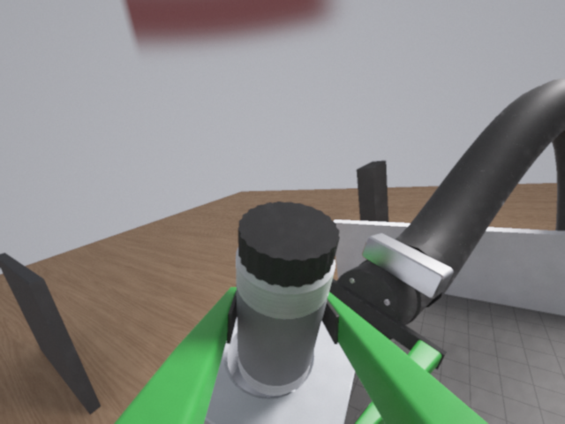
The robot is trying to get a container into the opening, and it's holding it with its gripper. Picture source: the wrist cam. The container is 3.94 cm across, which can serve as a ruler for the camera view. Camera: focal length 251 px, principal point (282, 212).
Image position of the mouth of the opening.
(269, 349)
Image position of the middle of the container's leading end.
(274, 356)
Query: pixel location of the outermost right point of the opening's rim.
(310, 350)
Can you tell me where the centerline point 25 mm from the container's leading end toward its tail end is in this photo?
(277, 328)
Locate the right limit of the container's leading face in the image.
(306, 358)
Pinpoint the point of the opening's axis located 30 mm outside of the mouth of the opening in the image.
(270, 311)
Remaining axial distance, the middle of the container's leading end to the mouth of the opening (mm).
2.6 mm
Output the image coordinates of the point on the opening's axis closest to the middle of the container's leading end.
(269, 346)
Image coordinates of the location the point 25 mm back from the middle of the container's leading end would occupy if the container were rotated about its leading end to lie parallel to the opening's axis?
(275, 324)
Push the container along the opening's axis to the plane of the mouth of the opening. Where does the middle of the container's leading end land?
(274, 359)
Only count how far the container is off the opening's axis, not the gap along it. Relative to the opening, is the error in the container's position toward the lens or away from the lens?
Toward the lens
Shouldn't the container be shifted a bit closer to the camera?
No
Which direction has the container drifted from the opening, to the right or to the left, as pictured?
It has drifted to the right.
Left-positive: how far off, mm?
-2.8 mm
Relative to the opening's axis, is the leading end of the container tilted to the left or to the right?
left
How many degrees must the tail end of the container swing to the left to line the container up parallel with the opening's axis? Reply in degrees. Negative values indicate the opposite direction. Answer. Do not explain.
2
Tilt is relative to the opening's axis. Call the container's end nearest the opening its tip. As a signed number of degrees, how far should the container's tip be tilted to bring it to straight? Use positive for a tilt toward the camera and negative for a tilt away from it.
+6°
